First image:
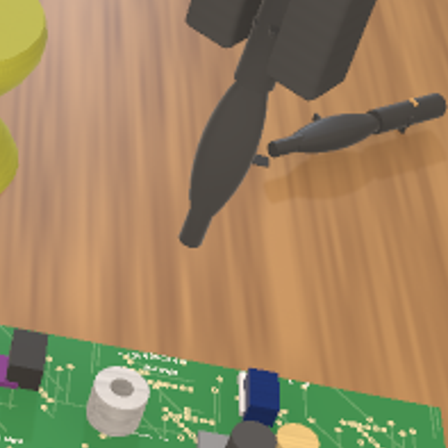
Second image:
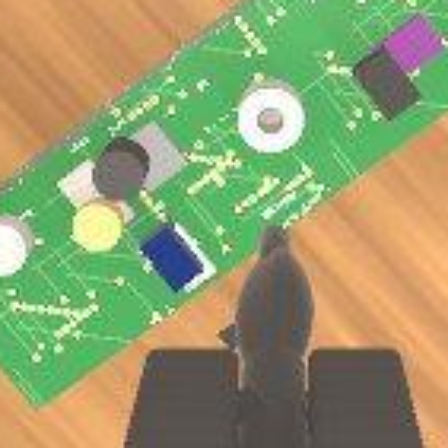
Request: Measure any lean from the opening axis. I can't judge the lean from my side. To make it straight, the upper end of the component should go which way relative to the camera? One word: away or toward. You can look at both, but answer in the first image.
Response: toward
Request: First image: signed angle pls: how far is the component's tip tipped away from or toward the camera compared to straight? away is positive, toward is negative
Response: -5°
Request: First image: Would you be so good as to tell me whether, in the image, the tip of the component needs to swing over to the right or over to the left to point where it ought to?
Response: It needs to swing 3° over to the right.
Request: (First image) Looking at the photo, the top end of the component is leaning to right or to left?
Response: right
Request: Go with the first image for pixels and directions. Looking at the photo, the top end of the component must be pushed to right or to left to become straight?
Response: left
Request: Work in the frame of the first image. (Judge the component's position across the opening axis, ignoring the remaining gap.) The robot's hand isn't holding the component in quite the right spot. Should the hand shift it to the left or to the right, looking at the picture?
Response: It should shift it to the left.
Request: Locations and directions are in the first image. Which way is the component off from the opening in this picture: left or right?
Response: right
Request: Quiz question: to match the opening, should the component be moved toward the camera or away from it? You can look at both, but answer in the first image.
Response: Toward it
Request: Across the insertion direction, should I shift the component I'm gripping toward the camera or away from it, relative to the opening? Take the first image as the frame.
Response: I should shift it toward the camera.
